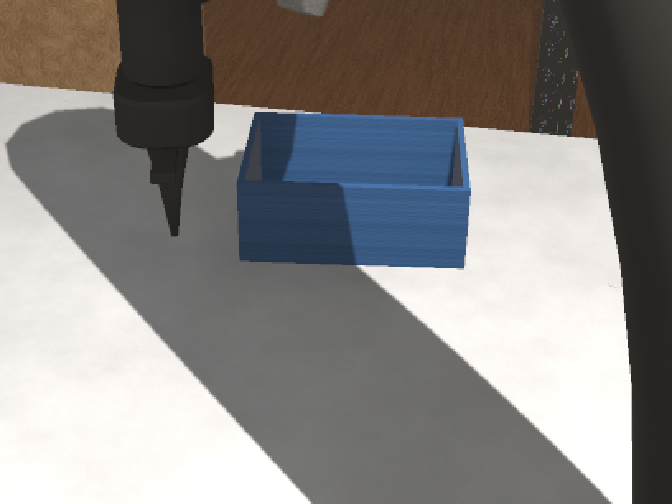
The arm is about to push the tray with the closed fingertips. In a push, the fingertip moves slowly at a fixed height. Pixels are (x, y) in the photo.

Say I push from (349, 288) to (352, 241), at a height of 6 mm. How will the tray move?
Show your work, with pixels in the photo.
In the photo, it goes mostly up.
The center of mass is at (354, 196). Projected to the push's height, it's at (354, 215).
The push's line passes through the center of mass.
Pushing up, through the center of mass, slides it with almost no turn.
Answer: It slides along with almost no turn.
